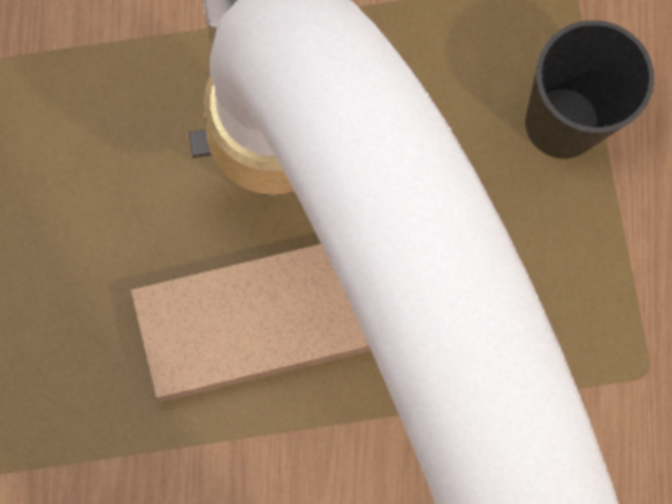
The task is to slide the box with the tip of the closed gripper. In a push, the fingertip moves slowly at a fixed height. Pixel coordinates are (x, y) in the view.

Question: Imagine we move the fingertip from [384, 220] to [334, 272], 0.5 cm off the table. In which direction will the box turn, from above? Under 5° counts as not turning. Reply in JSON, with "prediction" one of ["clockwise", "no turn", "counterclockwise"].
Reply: {"prediction": "no turn"}
